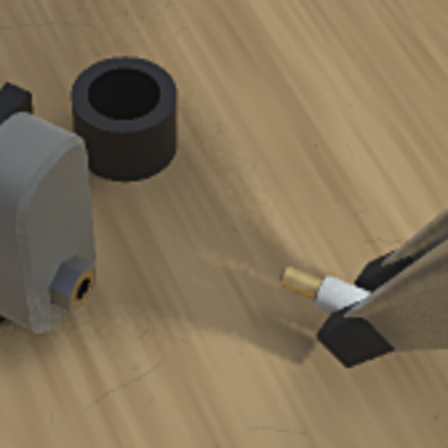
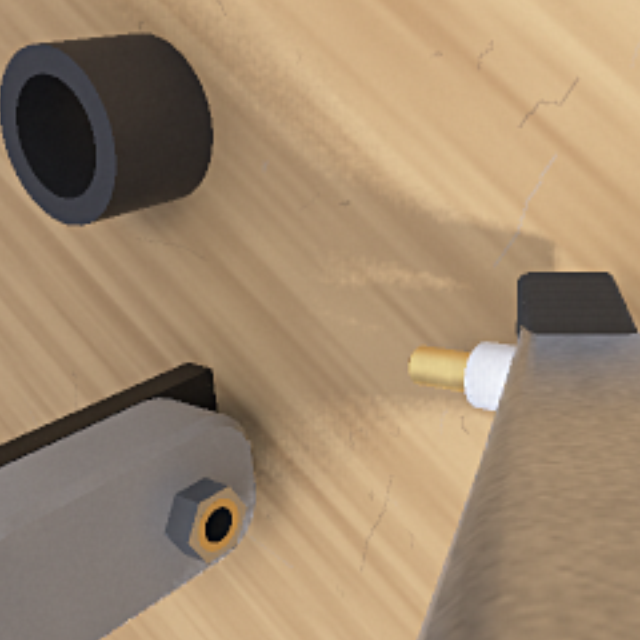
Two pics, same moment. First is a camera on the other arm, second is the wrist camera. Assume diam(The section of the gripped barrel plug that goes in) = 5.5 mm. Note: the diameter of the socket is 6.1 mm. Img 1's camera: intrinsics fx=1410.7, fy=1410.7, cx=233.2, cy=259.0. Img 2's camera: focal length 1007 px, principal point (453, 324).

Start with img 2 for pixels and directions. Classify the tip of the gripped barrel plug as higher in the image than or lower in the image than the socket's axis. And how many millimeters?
31.8 mm higher
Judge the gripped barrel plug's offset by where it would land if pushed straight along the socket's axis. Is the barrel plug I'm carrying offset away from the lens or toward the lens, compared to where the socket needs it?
It's offset toward the lens.
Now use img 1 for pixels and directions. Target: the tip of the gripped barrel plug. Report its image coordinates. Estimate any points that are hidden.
(282, 275)
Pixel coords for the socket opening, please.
(82, 288)
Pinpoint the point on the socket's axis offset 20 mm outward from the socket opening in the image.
(152, 323)
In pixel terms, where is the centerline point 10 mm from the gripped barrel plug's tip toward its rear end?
(318, 290)
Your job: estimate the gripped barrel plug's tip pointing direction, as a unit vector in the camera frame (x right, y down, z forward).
[-0.89, -0.37, 0.25]
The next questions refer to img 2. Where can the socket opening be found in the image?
(218, 524)
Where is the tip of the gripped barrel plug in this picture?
(416, 364)
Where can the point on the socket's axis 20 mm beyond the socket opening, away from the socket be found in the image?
(309, 559)
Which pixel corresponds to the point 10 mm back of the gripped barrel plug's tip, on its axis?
(476, 373)
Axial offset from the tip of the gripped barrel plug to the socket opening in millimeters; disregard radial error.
37.6 mm
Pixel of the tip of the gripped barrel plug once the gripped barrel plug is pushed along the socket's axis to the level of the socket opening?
(226, 320)
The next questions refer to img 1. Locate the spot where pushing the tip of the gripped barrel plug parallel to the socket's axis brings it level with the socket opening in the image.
(156, 216)
